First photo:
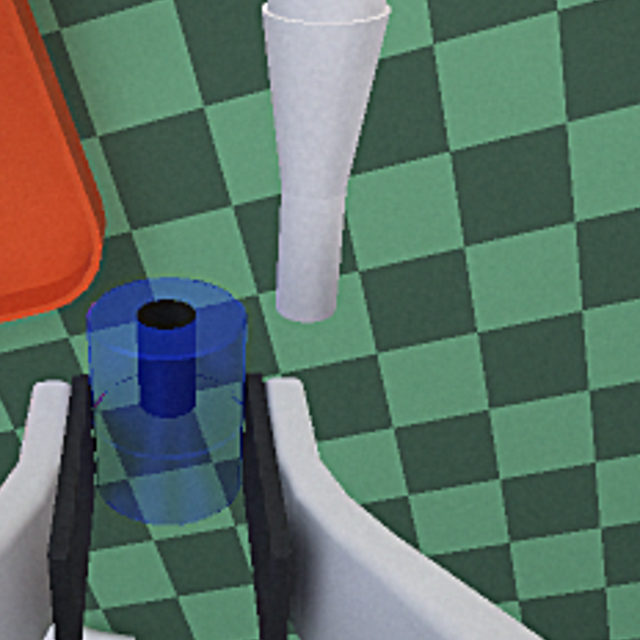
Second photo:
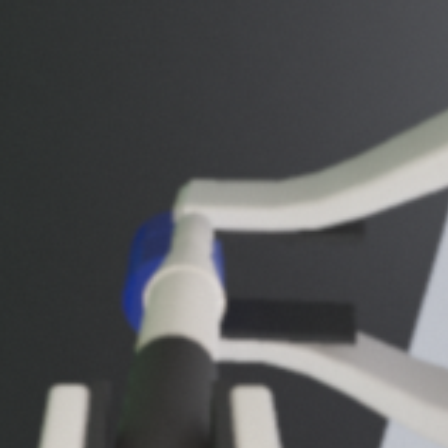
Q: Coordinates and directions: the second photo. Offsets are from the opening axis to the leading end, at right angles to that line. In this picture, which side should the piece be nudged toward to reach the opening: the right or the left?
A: It should be nudged toward the left.
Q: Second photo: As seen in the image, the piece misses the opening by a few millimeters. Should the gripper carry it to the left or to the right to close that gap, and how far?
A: To the left, 3.1 mm
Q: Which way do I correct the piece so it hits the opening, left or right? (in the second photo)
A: left
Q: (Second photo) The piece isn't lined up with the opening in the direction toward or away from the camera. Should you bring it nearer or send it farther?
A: Farther
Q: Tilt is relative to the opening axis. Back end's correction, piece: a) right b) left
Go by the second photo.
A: a
